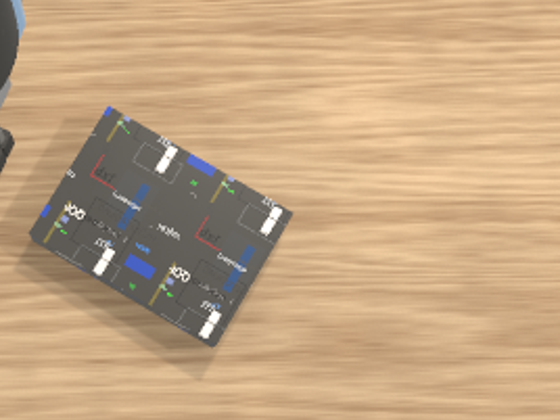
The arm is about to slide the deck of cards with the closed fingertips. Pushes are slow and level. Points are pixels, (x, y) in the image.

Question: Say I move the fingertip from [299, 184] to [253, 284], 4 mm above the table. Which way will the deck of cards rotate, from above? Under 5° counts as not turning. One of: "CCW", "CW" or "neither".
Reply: CW
